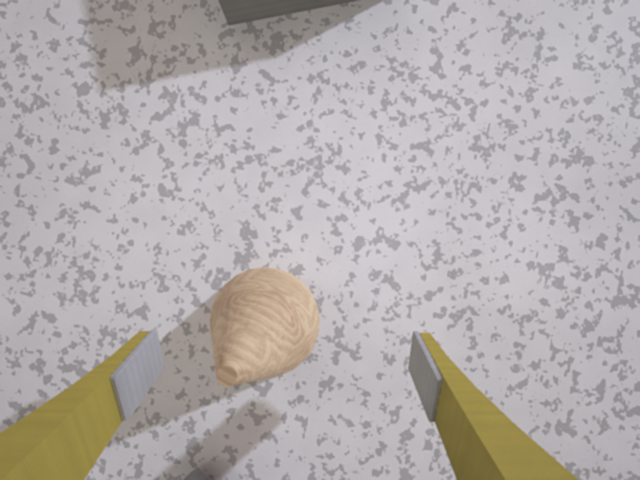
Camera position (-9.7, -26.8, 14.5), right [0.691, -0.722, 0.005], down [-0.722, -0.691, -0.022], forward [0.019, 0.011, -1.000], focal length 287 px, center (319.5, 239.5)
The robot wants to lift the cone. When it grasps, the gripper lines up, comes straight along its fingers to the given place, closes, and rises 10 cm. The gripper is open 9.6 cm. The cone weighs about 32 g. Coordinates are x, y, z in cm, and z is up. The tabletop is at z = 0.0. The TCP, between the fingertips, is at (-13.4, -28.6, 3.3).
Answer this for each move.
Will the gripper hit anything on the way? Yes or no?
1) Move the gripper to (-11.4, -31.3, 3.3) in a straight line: Yes
